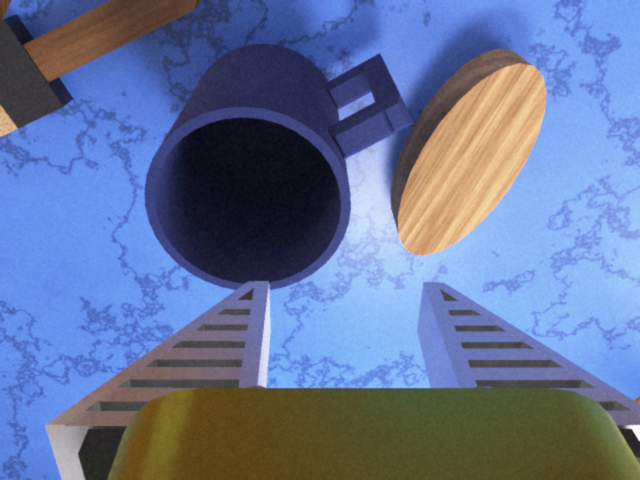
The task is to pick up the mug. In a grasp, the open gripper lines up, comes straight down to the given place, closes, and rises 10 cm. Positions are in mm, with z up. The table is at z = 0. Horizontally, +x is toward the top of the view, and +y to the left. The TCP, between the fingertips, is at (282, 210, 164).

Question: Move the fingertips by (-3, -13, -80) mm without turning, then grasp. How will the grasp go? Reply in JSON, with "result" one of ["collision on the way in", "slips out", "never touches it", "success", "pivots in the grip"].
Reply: {"result": "success"}

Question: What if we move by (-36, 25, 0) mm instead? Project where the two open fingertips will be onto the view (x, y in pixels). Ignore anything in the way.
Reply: (185, 411) and (319, 411)

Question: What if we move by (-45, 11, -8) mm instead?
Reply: (241, 411) and (366, 411)

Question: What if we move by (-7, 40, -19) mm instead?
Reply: (131, 288) and (264, 288)

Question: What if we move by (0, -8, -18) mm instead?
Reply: (303, 266) and (438, 267)

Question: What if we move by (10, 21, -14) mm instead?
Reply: (188, 242) and (331, 243)

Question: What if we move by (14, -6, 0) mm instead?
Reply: (291, 257) and (449, 258)

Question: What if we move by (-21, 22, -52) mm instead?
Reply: (215, 265) and (323, 265)
